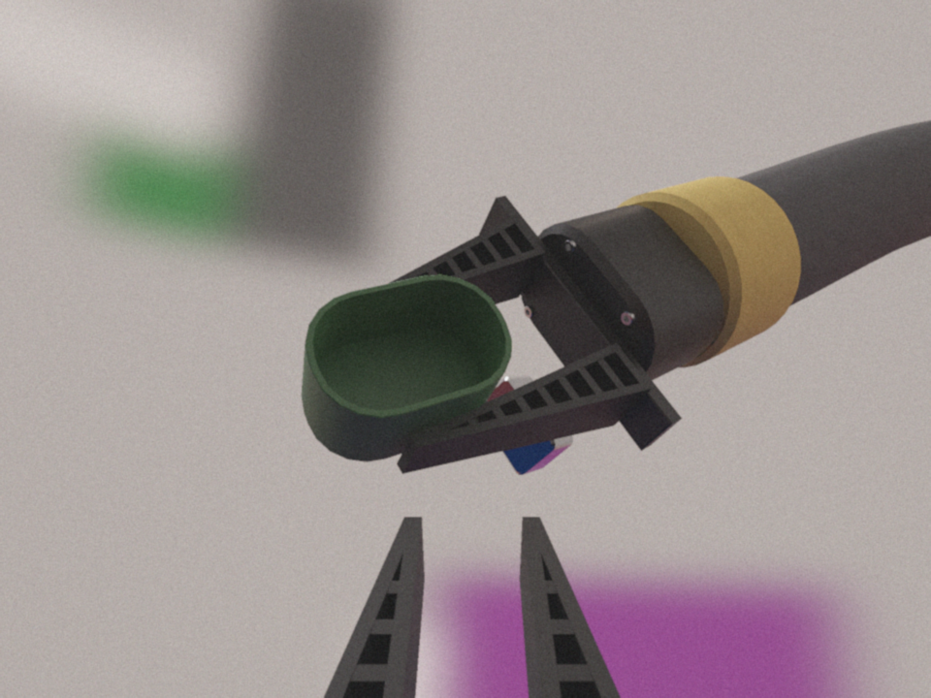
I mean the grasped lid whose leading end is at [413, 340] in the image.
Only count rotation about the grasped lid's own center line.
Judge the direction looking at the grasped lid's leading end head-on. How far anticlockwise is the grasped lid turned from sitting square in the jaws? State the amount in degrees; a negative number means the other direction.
-7.9
